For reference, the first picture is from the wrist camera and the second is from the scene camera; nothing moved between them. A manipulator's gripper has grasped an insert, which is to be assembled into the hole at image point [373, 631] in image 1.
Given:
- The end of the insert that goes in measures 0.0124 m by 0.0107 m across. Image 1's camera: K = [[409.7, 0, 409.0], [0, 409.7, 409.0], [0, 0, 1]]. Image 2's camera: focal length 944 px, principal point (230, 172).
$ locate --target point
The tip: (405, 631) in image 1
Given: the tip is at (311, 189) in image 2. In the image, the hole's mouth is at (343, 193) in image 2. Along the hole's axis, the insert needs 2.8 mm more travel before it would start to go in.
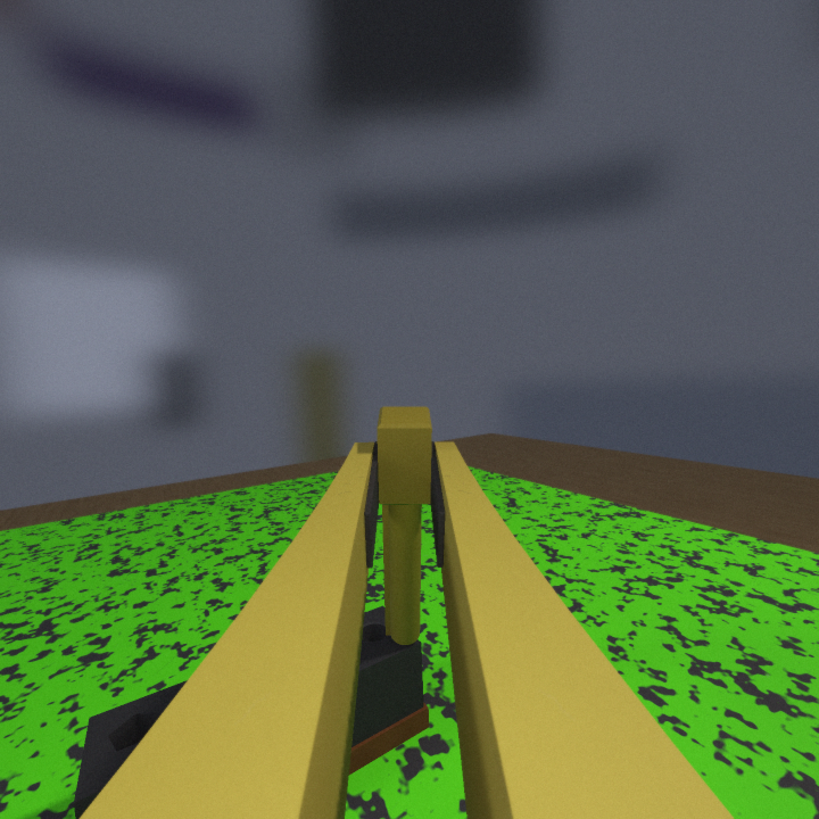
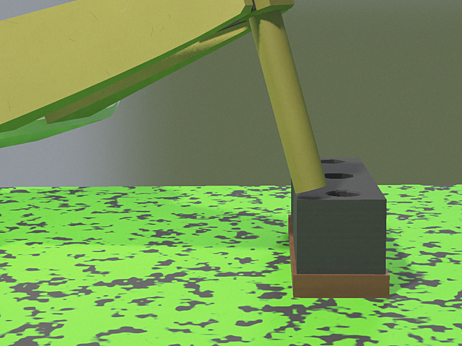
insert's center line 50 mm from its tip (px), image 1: (404, 515)
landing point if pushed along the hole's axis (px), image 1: (405, 639)
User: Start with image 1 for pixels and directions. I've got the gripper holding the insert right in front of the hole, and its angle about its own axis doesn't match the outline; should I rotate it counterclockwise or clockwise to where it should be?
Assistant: Rotate it 32° counterclockwise.
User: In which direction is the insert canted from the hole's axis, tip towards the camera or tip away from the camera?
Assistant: away
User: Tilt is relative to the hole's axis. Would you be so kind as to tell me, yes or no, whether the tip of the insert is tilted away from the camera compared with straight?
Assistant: Yes
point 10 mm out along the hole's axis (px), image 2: (343, 163)
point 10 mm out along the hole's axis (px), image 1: (371, 606)
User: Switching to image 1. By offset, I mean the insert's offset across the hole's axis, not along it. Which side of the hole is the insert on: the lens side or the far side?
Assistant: the lens side
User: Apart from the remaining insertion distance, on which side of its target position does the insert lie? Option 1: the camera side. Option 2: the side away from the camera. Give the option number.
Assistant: 1
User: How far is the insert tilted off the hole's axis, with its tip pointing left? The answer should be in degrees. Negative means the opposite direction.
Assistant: 1
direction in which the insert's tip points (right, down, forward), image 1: [0.00, 0.93, 0.36]
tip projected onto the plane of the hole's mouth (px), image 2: (311, 197)
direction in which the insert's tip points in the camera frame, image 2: [0.26, 0.97, 0.02]
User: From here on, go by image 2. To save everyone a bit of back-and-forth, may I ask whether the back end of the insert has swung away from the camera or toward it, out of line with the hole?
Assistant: Away
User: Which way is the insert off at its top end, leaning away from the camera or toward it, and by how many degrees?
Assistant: Away from the camera, 6°
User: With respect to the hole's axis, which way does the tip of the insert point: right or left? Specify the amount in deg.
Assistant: right, 15°
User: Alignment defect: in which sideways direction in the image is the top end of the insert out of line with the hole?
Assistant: Left
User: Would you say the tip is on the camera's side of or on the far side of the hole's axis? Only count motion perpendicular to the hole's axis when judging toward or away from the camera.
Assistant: camera's side
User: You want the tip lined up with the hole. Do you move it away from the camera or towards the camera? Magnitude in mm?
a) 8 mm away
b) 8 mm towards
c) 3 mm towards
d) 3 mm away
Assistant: a
